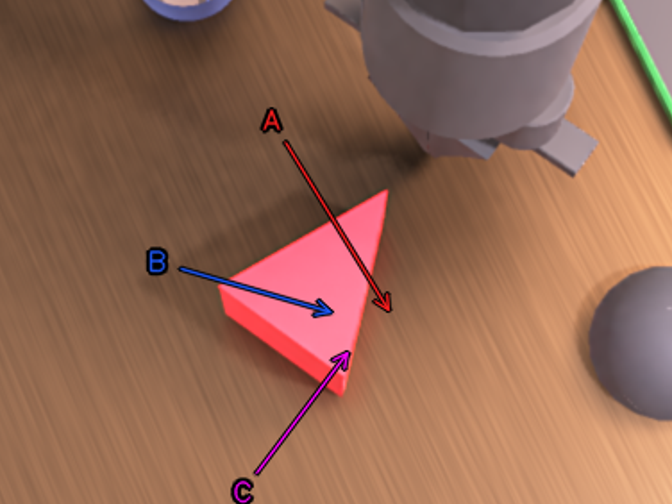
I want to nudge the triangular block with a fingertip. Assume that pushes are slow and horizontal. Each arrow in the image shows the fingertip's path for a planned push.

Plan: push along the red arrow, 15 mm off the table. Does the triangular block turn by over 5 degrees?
Yes
